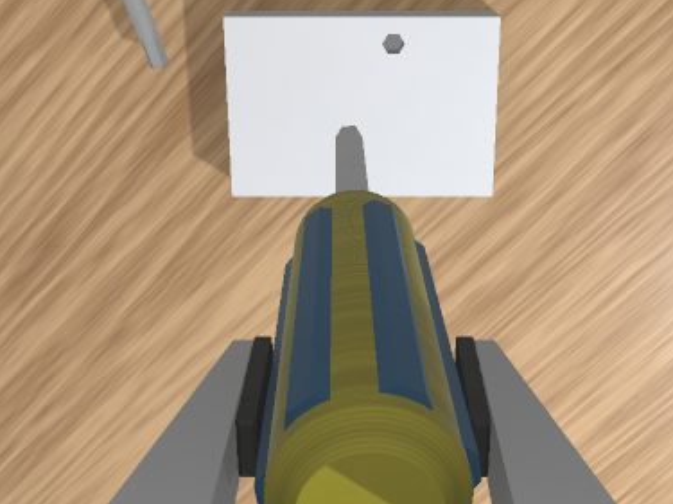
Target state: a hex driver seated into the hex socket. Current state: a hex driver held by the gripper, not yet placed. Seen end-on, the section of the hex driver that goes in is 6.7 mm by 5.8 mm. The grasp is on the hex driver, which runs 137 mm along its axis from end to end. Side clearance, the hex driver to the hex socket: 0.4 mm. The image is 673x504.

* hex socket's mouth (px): (393, 44)
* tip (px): (348, 136)
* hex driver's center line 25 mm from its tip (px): (350, 166)
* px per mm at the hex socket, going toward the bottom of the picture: 3.0
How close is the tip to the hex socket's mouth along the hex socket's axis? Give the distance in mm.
Hard to tell from nearly end-on: probably 72 to 101 mm. A side view would help.
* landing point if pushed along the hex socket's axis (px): (353, 72)
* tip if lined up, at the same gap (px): (402, 99)
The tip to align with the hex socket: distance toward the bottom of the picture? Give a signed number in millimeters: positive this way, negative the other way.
-9.5
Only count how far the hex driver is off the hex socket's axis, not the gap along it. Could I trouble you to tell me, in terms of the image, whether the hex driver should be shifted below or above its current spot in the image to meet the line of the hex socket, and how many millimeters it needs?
Above, 9.5 mm
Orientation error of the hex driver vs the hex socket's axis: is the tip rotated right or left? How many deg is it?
2.0° left
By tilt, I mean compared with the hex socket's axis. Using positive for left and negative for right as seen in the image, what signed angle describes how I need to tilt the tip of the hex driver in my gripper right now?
-2.0°
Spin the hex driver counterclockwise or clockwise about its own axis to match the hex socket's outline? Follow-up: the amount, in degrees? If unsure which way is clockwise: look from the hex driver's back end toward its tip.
0.0°
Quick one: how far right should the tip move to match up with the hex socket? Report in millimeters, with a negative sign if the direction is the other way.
13.1
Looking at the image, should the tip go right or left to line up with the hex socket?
right
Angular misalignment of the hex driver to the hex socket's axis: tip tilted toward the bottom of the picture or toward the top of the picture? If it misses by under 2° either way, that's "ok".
ok
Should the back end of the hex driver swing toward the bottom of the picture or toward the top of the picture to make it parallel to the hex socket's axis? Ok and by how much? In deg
1.4° down
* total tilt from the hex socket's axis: 2.5°
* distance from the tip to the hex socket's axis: 16.2 mm
